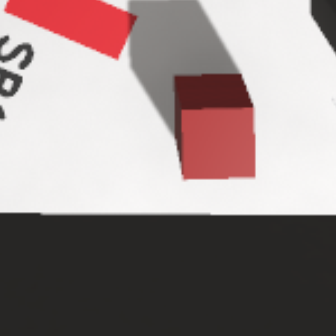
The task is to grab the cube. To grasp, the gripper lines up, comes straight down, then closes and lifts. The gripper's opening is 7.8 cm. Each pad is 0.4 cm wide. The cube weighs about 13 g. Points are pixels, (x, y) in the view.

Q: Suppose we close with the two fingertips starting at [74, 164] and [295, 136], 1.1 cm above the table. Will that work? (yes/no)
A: yes
